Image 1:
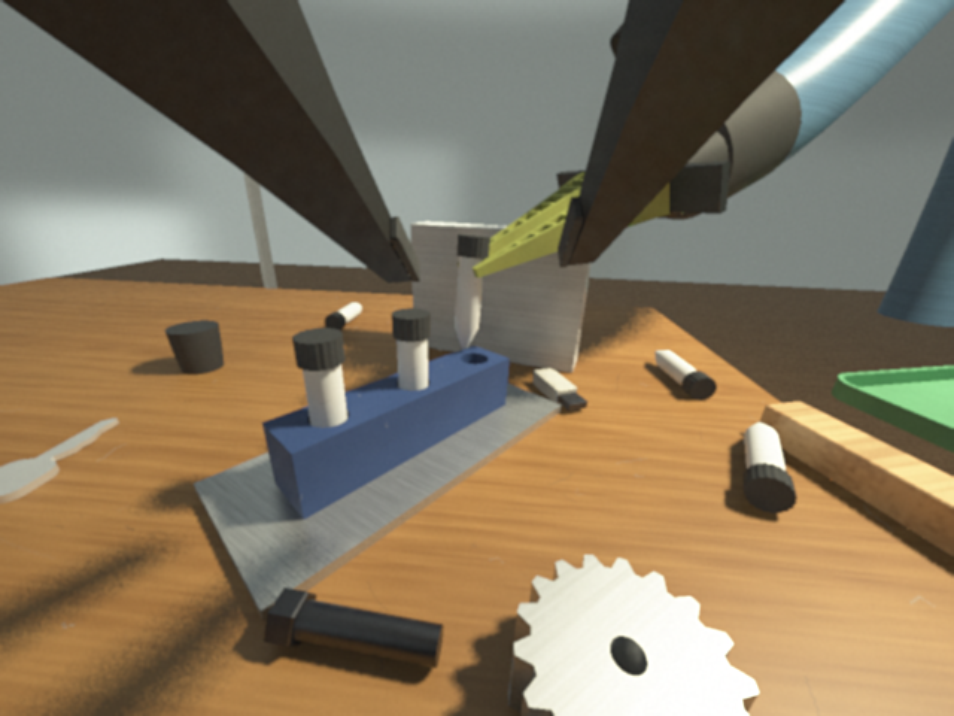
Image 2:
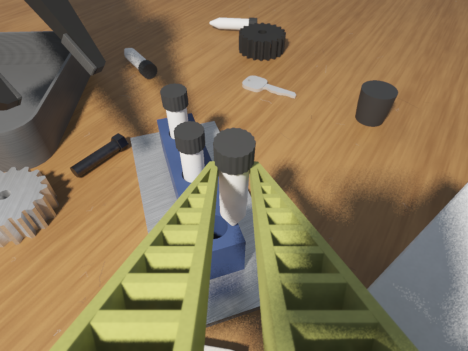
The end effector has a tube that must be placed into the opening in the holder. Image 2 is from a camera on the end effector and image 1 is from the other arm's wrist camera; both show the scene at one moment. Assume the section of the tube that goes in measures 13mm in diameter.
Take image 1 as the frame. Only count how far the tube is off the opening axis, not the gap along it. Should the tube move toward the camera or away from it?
toward

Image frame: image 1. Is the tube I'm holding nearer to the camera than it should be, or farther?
It's farther than it should be.

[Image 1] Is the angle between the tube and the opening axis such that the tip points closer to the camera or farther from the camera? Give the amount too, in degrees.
Closer, 3 degrees

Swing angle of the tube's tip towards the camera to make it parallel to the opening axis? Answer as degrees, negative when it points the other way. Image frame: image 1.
-3

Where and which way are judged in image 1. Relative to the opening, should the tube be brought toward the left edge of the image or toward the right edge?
It should be brought toward the right edge.

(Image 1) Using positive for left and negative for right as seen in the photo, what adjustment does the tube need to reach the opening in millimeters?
-5 mm

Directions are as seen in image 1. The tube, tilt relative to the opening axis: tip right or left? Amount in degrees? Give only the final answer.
Left, 3 degrees

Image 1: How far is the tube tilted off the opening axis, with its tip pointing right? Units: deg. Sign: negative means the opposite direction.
-3

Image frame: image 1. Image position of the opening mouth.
(474, 358)

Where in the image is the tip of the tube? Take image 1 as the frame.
(464, 347)

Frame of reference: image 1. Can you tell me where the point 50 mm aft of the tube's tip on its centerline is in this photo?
(472, 253)

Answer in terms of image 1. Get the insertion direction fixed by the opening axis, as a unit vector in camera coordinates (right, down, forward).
[-0.03, 0.92, 0.38]

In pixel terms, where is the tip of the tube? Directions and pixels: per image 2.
(233, 223)

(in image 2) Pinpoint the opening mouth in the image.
(213, 226)

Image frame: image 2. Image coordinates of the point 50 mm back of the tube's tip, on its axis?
(234, 156)

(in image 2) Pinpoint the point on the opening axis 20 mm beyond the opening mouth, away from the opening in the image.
(211, 202)

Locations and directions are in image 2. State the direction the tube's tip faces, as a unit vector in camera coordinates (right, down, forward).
[-0.01, 0.63, 0.77]

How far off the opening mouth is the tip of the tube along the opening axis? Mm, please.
3 mm

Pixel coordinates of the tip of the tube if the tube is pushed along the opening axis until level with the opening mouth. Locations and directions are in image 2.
(233, 226)

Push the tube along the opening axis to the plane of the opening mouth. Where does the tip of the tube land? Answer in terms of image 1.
(464, 351)
